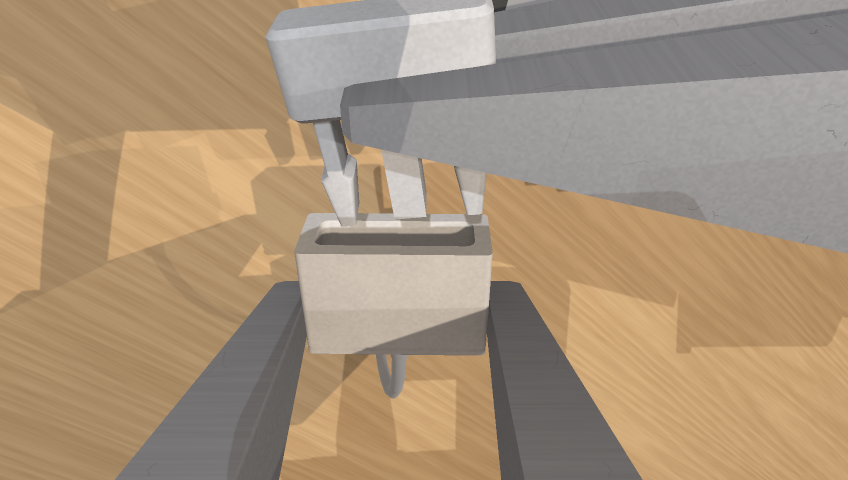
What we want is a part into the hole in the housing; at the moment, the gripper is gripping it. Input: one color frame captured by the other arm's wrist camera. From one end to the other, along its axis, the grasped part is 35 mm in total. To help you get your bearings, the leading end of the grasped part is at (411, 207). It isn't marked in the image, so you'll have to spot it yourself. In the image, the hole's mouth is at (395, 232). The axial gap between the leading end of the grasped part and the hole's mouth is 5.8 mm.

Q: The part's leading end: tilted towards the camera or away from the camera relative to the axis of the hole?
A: Away

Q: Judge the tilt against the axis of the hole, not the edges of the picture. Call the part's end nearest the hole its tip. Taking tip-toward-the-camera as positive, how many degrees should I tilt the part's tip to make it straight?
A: 8 degrees

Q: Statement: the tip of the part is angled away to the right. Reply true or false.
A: true

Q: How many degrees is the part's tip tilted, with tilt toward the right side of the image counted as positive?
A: 7°

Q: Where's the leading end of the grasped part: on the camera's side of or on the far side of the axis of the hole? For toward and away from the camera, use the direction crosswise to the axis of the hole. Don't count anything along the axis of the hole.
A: Camera's side

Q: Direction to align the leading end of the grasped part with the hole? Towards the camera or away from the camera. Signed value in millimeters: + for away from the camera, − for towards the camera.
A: 1
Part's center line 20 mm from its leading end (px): (394, 104)
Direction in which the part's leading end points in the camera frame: [0.12, 0.75, 0.65]
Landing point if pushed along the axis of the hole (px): (411, 236)
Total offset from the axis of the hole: 3 mm
